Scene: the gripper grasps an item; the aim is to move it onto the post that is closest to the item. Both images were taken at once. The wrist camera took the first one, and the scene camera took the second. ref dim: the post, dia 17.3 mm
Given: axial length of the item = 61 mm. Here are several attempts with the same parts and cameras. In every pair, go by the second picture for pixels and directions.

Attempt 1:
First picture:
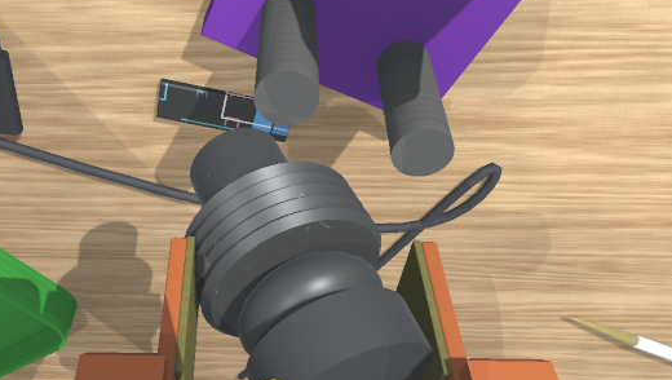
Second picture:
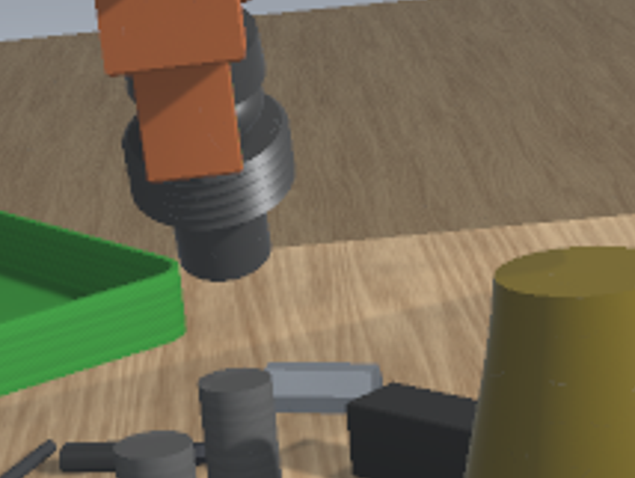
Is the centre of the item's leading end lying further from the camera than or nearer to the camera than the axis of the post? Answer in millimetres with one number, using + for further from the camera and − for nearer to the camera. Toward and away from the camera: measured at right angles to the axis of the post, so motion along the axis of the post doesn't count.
11.6
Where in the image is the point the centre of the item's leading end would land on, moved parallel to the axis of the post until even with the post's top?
[236, 363]
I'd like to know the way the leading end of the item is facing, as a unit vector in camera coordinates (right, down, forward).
[0.16, 0.81, 0.56]

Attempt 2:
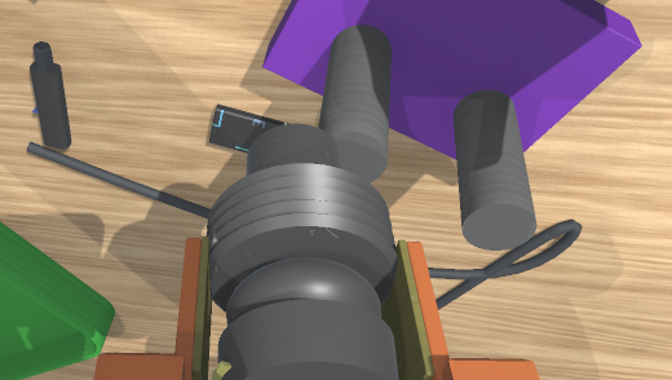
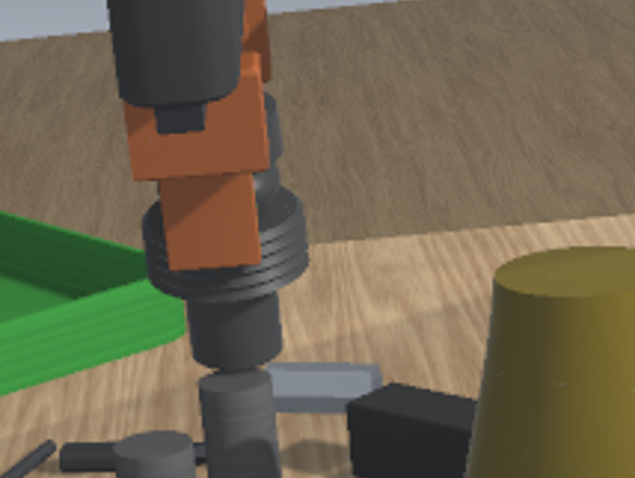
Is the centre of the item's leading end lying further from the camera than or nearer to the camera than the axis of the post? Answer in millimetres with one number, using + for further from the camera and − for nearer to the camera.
13.2
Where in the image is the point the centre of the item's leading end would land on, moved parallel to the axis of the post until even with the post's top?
[238, 361]
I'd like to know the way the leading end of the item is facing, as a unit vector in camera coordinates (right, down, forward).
[0.12, 0.93, 0.35]

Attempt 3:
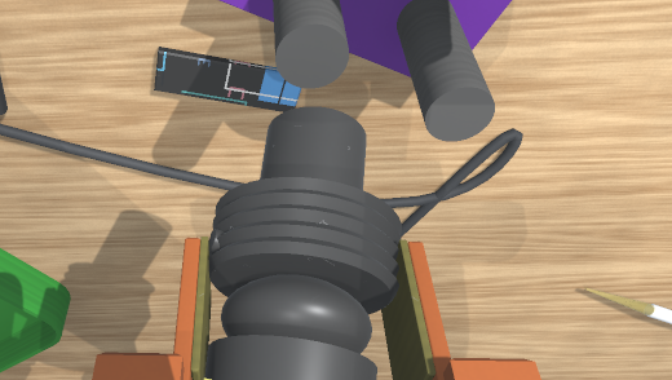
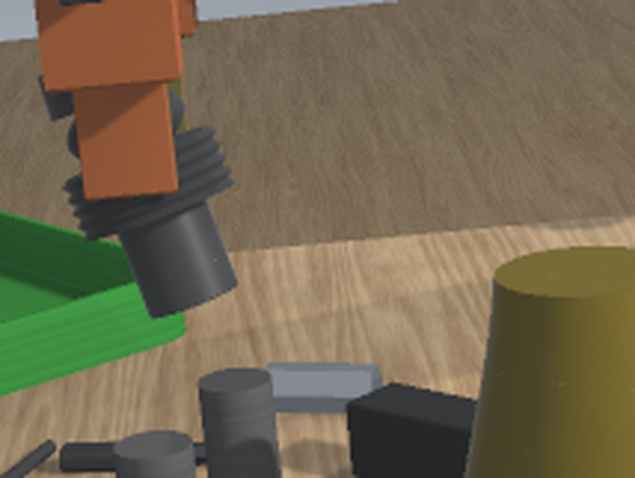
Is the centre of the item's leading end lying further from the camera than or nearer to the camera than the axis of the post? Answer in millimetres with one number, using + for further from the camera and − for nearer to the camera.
0.2
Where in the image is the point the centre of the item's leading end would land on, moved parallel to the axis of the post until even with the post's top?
[203, 382]
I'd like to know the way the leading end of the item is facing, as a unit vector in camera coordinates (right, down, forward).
[0.36, 0.93, 0.02]

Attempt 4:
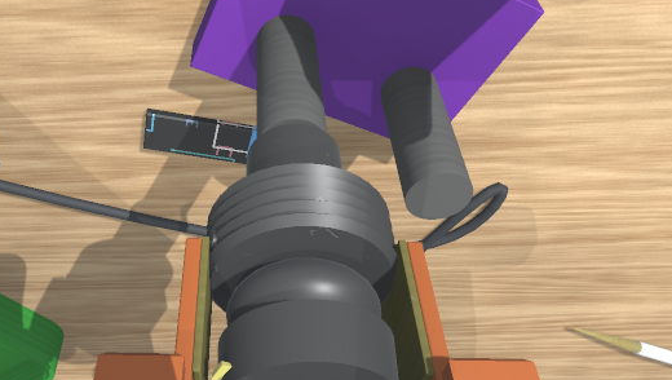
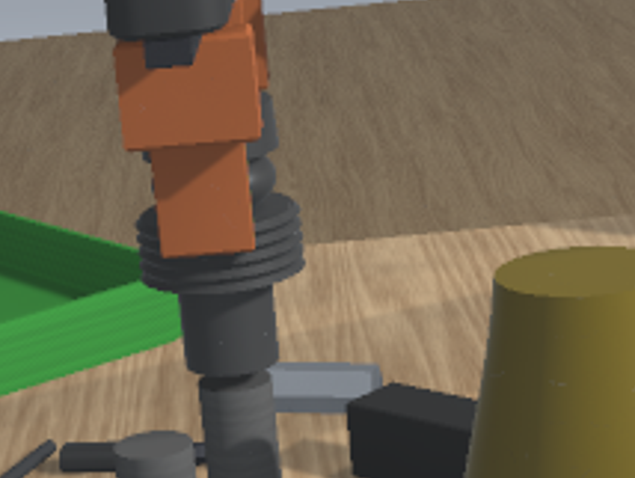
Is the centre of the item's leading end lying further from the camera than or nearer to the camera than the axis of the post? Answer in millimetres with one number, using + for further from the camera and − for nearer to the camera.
0.0
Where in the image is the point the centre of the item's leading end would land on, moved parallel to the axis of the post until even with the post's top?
[234, 379]
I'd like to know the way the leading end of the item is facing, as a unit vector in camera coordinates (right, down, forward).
[0.11, 0.98, 0.19]

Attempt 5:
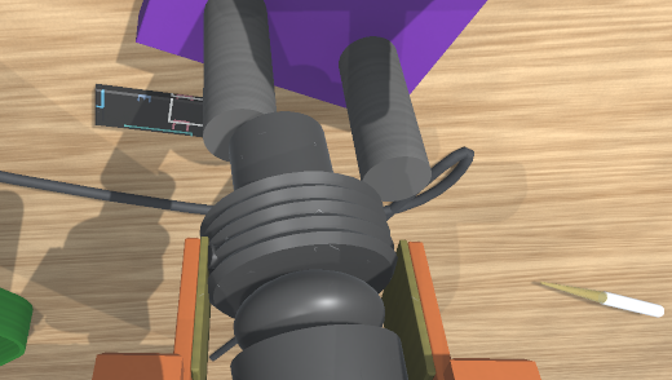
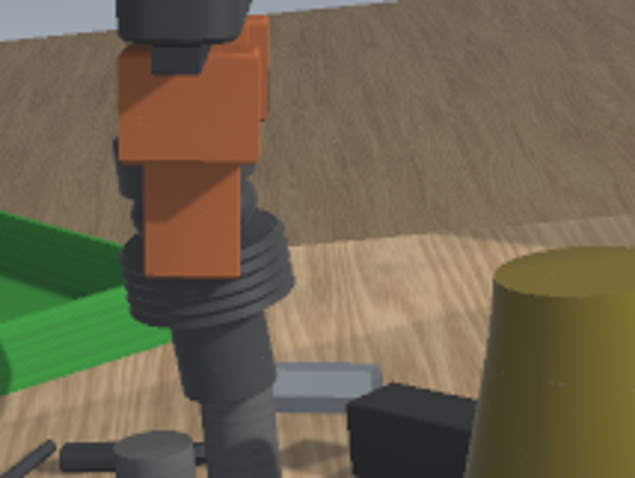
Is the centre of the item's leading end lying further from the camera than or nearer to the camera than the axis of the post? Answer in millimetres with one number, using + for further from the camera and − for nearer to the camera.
-7.9
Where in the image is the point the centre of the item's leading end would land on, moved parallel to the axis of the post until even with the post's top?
[231, 391]
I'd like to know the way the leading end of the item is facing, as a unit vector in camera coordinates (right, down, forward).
[0.20, 0.95, 0.26]
